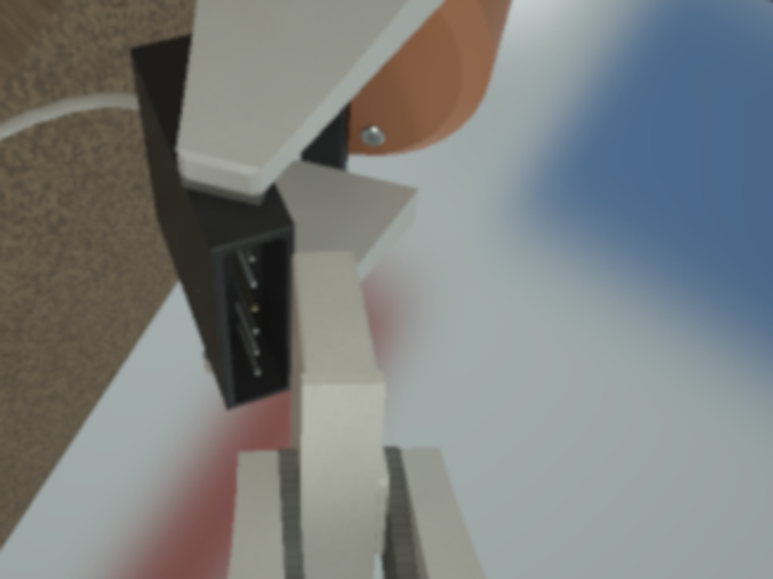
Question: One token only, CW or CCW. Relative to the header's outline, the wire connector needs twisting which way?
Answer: CCW
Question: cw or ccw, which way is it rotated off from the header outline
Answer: cw
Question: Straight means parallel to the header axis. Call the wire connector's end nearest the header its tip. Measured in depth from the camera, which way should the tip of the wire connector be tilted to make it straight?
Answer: Toward the camera
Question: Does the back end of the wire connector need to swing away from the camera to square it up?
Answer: Yes
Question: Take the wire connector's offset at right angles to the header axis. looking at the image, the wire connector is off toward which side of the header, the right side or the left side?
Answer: the right side
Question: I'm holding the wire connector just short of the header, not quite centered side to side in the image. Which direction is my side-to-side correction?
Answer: Leftward.
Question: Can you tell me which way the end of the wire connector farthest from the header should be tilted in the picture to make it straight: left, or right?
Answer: Right
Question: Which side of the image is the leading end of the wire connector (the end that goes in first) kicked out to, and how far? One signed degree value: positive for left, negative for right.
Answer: -12°
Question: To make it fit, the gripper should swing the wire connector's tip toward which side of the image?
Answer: Left
